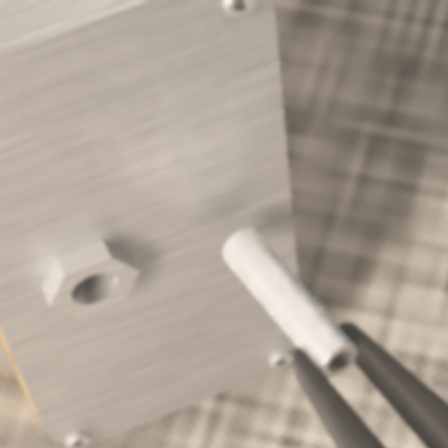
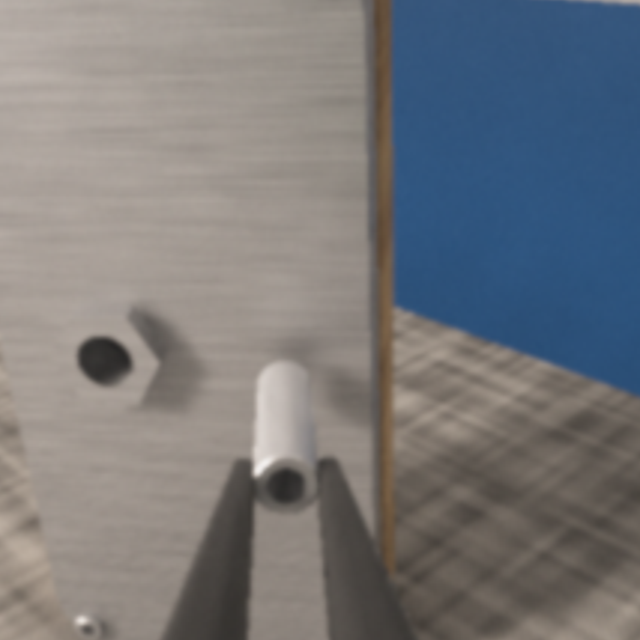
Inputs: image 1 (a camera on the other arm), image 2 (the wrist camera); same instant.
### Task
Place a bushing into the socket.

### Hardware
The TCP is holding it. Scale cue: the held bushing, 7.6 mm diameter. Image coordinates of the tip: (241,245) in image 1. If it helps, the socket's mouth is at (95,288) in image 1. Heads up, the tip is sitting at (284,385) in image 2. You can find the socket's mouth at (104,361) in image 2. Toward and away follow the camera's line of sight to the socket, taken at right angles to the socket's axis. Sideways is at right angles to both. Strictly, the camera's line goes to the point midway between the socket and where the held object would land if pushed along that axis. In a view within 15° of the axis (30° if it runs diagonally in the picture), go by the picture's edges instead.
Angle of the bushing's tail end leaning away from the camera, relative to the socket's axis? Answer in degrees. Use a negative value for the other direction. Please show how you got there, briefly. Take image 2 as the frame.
Tip at (284,385)
30 mm back along its center line: (286,480)
If it were straight, that would be at (241,510)
The difference has a component of 43.4 px toward the camera
At about 6.97 px/mm, that's 43.4 / 6.97 = 6.2 mm
Its tail end leans asin(6.2 / 30) = 12° that way, so its tip points away from the camera
Answer: -12
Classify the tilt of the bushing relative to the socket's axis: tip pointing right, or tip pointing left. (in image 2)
Left
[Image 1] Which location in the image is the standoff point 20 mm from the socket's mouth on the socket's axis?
(136,382)
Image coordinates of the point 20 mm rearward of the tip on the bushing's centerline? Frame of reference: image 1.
(302,318)
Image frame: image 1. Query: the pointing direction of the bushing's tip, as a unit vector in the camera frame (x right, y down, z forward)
[-0.56, -0.69, 0.46]
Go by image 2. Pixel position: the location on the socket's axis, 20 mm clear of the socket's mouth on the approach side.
(54,433)
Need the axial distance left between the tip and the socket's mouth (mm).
1.0 mm
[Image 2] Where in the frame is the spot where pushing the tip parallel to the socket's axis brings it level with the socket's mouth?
(286,382)
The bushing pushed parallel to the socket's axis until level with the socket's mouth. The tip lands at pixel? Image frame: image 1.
(238,241)
